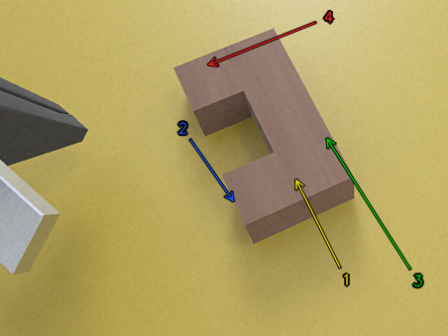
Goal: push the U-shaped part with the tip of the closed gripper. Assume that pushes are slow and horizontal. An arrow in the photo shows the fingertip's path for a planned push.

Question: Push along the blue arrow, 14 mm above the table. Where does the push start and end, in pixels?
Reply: From (190, 139) to (233, 200)

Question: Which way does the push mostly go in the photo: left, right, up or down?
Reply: down

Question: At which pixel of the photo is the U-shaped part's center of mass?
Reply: (270, 130)

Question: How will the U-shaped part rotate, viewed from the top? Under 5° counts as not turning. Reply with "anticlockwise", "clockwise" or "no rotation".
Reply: anticlockwise
